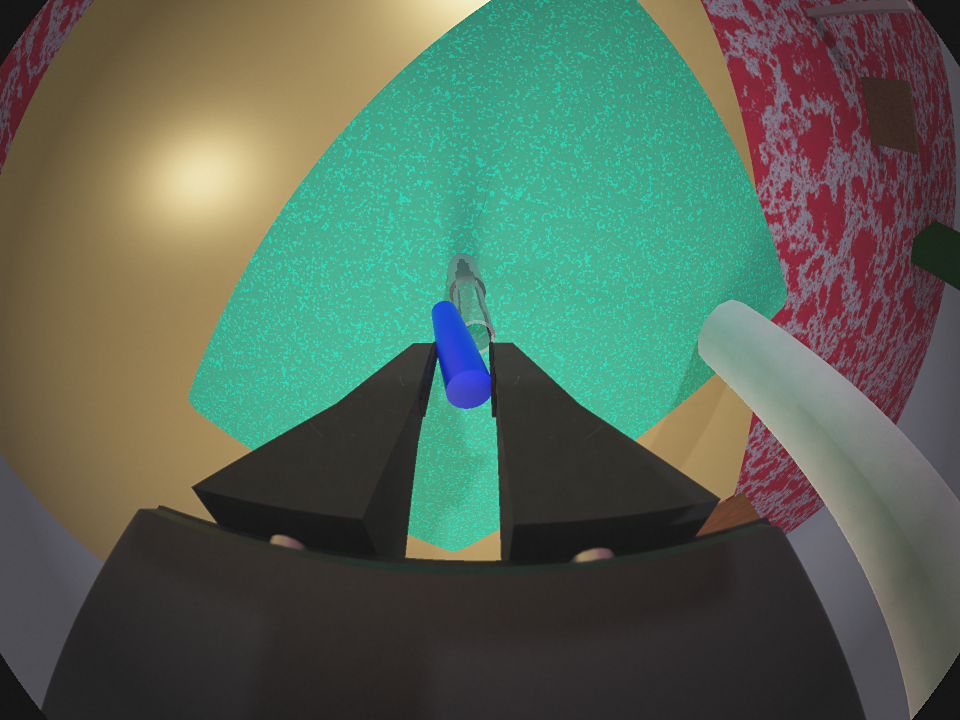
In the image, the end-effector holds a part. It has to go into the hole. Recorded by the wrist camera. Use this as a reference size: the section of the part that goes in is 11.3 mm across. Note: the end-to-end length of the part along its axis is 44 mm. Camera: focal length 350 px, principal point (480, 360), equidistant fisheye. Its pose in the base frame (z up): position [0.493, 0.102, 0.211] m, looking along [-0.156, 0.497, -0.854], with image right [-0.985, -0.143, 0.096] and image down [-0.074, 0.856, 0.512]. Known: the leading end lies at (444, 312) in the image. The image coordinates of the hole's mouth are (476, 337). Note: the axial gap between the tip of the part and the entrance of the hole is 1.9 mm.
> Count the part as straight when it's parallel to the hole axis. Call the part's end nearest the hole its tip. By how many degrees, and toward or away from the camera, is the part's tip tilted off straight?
3 degrees, toward the camera.
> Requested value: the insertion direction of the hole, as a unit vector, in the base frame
[0.00, 0.00, -1.00]
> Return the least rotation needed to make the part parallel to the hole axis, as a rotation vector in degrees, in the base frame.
[1, 8, 0]
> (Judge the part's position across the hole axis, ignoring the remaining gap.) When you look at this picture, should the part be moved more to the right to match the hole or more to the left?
right
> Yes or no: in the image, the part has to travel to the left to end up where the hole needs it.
No
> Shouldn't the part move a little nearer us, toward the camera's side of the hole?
No
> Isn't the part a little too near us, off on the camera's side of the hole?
Yes
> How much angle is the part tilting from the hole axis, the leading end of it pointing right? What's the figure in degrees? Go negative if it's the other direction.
-7
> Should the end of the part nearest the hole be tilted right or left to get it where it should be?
right
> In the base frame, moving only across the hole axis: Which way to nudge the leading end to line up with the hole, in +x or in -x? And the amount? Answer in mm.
-x, 12.8 mm
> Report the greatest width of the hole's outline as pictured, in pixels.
31 px
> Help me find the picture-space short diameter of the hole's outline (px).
28 px
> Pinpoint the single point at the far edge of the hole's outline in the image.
(477, 351)
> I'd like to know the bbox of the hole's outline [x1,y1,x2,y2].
[460, 323, 491, 351]
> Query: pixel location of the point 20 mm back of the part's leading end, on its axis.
(453, 340)
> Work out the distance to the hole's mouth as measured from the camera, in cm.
13.0 cm
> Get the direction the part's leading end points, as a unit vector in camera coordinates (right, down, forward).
[-0.23, -0.54, 0.81]
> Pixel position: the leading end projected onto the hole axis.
(476, 340)
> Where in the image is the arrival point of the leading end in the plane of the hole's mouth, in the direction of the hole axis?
(444, 310)
